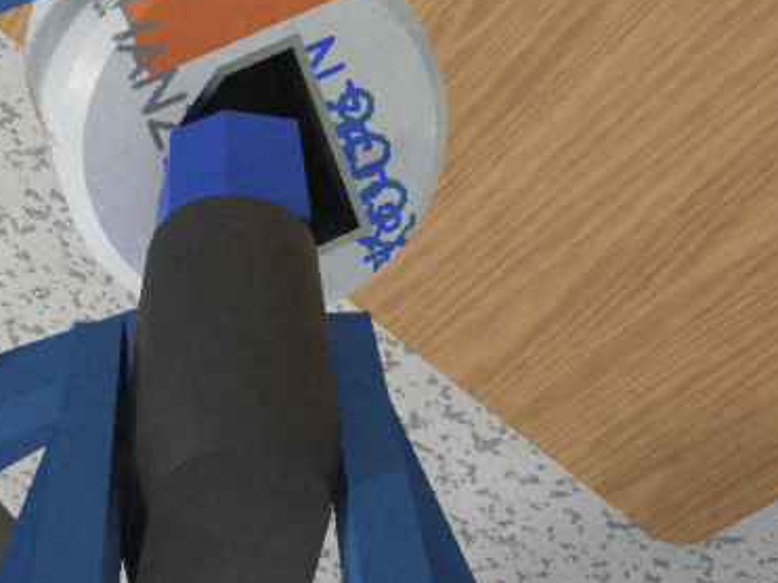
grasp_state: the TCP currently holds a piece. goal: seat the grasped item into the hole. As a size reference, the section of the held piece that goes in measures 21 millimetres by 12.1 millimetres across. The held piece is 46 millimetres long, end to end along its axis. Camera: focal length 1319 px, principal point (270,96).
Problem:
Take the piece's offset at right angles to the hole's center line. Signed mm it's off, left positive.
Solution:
6.6 mm

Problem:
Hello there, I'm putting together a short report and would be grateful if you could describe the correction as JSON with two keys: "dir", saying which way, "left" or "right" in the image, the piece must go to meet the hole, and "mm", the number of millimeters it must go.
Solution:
{"dir": "right", "mm": 6.6}

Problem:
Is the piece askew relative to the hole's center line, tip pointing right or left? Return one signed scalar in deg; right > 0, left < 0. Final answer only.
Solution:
11

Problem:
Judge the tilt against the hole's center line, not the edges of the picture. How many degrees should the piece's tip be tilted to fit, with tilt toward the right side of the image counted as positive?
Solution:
-11°

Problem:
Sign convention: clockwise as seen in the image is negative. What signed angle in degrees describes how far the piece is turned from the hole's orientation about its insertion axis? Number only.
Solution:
-29

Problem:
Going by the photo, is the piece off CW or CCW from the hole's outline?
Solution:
It's off 29° CW.

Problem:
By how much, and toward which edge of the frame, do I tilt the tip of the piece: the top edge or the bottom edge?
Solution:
16° toward the bottom edge

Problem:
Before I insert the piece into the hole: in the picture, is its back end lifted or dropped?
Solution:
Dropped

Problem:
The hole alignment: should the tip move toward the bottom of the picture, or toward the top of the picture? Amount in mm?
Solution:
up, 2.2 mm

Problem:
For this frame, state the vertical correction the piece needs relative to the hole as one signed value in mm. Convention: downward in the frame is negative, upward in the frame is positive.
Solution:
+2.2 mm
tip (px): (219,199)
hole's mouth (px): (272,163)
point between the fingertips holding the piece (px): (223,339)
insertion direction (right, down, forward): [-0.25, -0.22, 0.94]
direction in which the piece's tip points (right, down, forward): [-0.05, -0.48, 0.87]
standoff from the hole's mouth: 4.1 mm
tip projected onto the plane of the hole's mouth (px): (211,188)
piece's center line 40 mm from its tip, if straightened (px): (336,361)
